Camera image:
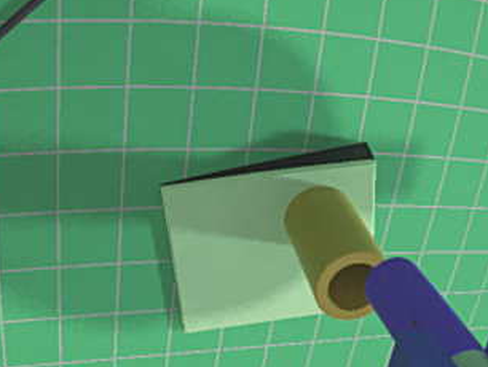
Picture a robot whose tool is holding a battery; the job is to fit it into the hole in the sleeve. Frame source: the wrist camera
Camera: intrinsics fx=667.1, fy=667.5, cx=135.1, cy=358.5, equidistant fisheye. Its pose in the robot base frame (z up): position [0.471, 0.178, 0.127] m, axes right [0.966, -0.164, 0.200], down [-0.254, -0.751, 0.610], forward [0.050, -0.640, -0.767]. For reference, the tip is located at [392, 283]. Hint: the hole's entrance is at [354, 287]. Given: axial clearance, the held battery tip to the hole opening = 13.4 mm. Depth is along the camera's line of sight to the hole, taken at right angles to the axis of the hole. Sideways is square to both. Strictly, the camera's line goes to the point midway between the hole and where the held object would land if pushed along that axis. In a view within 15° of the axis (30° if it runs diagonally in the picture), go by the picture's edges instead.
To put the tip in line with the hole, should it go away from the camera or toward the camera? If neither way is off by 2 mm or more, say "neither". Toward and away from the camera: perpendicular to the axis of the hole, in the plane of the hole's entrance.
Away
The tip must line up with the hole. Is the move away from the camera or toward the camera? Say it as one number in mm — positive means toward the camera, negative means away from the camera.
-6.4
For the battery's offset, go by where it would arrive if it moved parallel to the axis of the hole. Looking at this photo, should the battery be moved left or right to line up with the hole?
It should be moved left.
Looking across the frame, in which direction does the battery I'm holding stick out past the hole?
To the right.
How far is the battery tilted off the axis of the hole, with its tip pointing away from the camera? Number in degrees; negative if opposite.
+4
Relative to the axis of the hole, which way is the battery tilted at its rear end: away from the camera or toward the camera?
Toward
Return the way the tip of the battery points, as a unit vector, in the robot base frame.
[0.14, -0.09, -0.99]
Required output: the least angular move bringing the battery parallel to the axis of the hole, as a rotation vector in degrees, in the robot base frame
[5, -2, 1]
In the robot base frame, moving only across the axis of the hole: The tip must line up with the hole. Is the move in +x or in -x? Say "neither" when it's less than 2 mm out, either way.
-x
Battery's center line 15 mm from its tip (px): [416, 316]
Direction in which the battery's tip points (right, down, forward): [-0.04, -0.57, 0.82]
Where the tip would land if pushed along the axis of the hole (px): [374, 253]
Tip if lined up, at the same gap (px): [370, 318]
